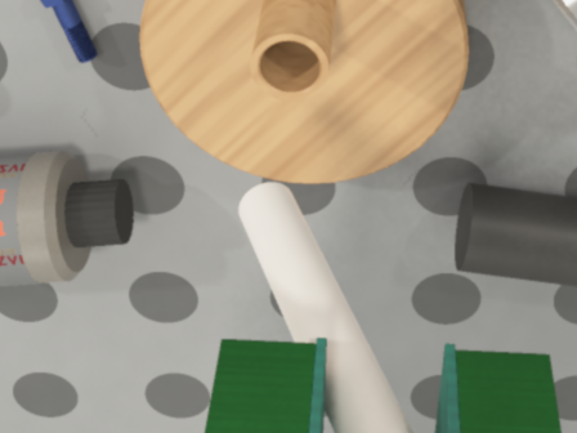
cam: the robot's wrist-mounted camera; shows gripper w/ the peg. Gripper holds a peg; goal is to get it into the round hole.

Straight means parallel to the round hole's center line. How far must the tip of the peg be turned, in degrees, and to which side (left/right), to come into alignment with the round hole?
22 degrees, right
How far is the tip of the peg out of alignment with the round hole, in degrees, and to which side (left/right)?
22 degrees, left
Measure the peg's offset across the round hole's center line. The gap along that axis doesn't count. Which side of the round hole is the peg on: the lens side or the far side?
the lens side
